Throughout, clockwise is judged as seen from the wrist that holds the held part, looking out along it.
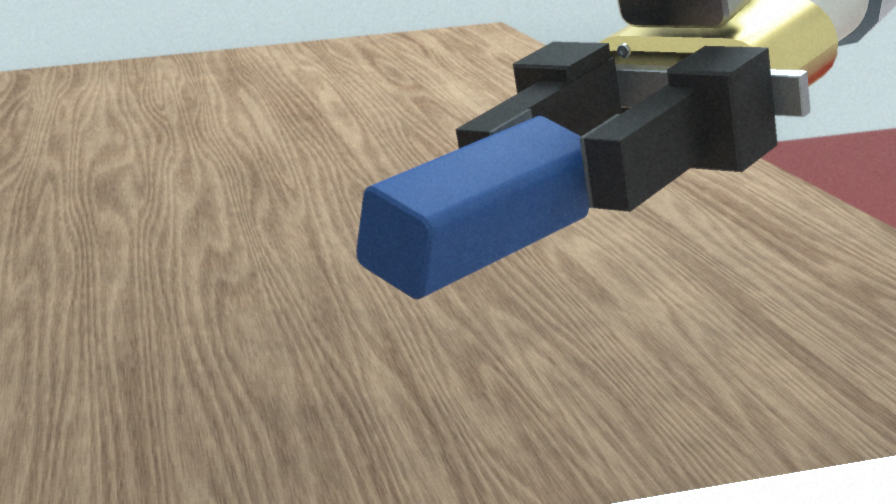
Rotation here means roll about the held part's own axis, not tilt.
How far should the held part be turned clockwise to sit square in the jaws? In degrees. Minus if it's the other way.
20
